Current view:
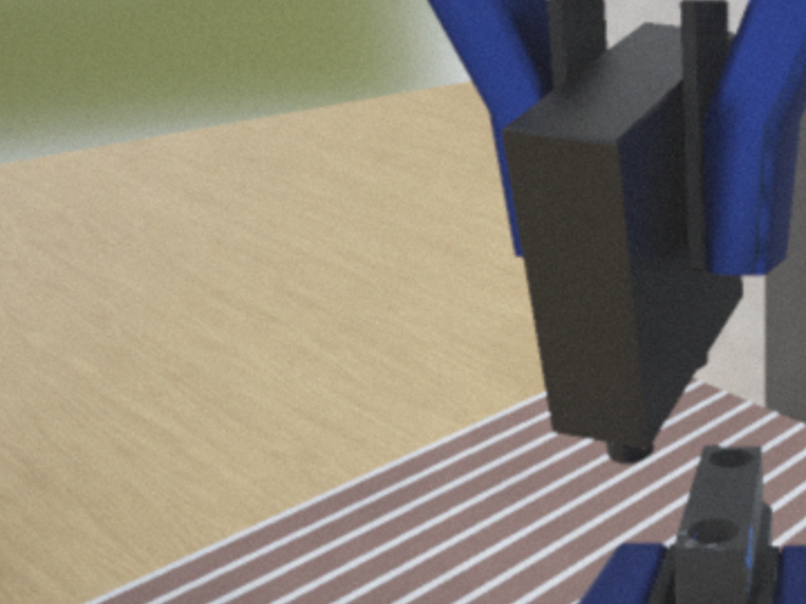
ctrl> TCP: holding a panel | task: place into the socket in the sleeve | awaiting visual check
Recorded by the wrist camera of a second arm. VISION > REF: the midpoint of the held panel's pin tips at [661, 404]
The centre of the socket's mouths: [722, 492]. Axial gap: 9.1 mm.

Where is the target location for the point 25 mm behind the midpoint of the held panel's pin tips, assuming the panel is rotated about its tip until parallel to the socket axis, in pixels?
[654, 245]
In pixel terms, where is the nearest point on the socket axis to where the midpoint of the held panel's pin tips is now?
[721, 435]
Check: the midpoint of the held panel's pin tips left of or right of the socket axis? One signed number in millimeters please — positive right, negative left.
-9
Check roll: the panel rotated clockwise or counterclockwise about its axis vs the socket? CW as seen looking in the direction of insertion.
clockwise
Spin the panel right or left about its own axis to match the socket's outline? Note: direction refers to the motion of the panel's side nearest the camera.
right
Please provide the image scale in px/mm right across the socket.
6.8
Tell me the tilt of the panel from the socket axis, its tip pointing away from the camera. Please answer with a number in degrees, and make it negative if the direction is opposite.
+15
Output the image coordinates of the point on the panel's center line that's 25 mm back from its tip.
[648, 262]
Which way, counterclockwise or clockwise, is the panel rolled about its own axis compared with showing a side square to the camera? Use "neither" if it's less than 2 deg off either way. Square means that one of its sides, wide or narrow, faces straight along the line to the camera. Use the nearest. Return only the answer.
clockwise
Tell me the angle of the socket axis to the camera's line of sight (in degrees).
64
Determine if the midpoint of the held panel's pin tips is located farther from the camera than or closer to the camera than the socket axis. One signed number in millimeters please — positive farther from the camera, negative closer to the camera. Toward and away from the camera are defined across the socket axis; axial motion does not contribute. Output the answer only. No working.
+13
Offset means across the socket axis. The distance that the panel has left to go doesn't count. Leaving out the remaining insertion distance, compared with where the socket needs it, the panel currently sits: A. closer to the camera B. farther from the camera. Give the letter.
B
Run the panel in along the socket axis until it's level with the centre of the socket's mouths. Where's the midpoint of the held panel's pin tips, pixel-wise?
[663, 458]
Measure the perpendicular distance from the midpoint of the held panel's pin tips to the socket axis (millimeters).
15
